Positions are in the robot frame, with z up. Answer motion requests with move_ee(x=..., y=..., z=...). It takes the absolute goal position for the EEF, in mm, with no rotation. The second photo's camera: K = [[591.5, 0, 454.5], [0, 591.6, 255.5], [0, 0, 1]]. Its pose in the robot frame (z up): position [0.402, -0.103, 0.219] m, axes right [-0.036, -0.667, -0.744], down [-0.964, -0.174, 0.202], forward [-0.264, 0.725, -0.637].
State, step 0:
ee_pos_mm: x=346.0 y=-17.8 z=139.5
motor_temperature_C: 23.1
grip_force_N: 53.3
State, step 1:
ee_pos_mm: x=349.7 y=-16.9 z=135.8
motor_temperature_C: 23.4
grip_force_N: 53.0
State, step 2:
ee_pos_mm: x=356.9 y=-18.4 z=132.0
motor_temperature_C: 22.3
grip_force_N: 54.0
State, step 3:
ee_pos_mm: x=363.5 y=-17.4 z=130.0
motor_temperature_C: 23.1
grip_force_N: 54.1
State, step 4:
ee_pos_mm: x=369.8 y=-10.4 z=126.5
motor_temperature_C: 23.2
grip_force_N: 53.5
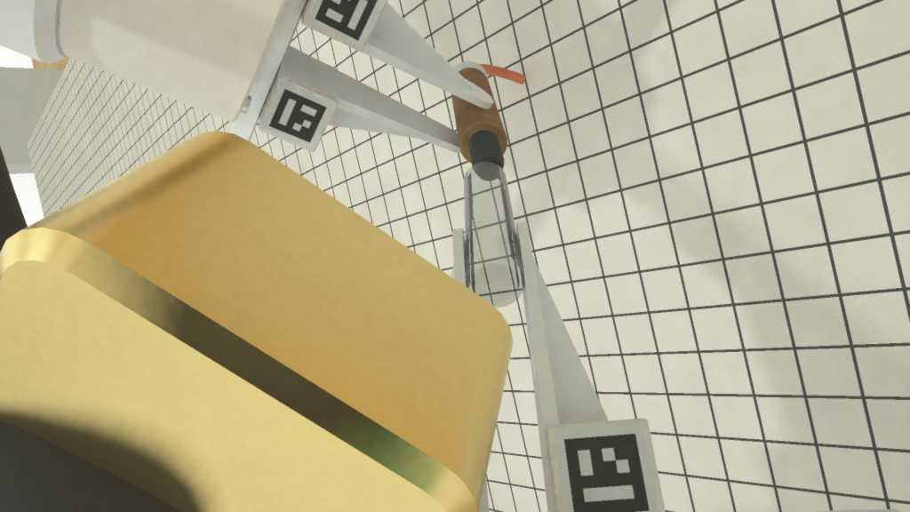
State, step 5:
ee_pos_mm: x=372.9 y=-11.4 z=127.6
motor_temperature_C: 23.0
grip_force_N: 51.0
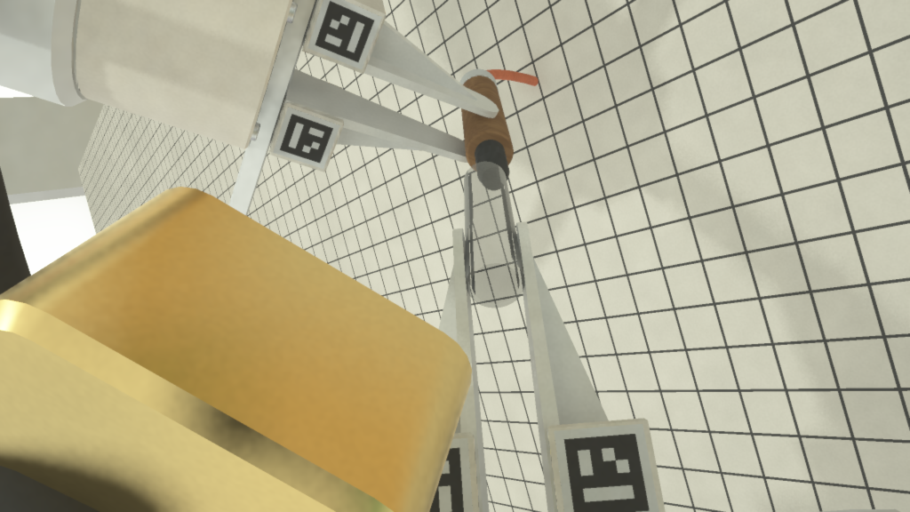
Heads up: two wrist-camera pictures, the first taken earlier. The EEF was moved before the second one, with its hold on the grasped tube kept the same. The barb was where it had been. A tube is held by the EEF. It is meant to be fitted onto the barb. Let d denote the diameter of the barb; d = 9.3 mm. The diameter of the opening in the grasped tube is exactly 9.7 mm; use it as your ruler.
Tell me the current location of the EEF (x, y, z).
x=372.9 y=-11.4 z=127.6
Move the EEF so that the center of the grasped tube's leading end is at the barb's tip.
move_ee(x=373.3, y=-12.5, z=125.0)
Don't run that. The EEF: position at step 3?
x=363.5 y=-17.4 z=130.0
